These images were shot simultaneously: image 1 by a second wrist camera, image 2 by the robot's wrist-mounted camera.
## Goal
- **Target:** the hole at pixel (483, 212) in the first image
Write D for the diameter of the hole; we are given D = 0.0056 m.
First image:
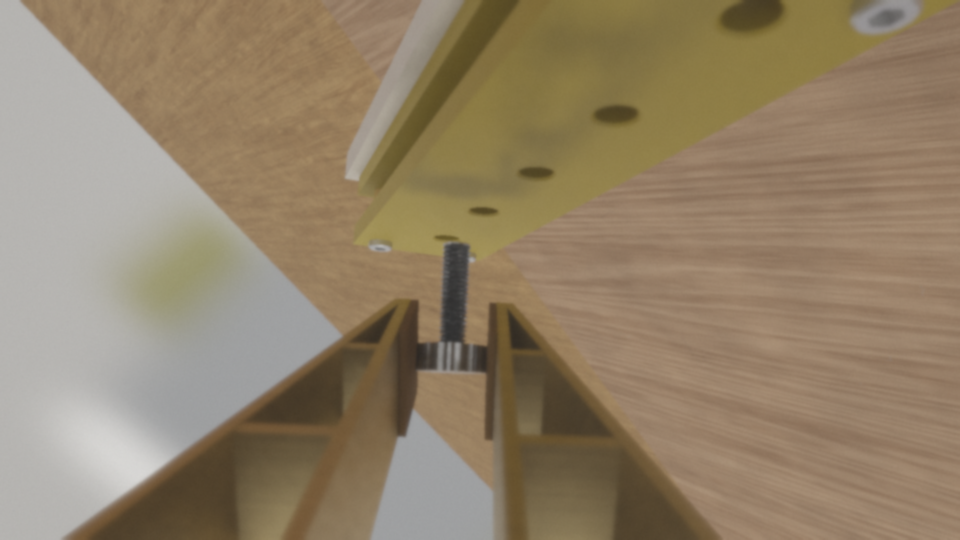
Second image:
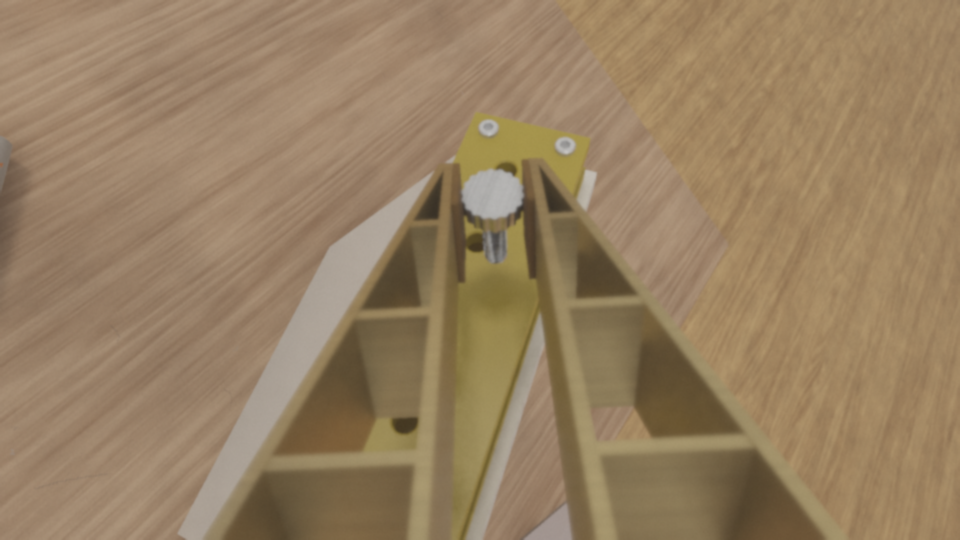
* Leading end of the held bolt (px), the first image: [457, 244]
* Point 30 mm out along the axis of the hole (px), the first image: [475, 370]
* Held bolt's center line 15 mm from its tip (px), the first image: [452, 330]
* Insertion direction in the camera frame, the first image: [0.05, -0.98, 0.21]
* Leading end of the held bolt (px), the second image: [495, 254]
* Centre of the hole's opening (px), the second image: [476, 241]
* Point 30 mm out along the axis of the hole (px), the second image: [470, 161]
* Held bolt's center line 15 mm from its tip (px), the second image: [493, 214]
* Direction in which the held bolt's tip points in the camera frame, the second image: [0.05, 0.51, 0.86]
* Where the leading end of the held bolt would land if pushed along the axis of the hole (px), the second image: [496, 274]
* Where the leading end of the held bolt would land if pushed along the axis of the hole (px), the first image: [459, 195]

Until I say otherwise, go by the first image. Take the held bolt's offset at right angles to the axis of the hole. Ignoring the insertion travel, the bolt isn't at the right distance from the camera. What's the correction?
Move it farther from the camera.

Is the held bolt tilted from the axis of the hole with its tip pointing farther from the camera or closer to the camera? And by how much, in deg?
1.3° closer

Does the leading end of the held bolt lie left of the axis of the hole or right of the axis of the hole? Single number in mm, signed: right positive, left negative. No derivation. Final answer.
-4.5

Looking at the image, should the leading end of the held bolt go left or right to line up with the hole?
Right

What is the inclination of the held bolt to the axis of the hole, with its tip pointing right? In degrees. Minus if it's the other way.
-0.6

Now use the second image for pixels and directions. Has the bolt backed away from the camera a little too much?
No
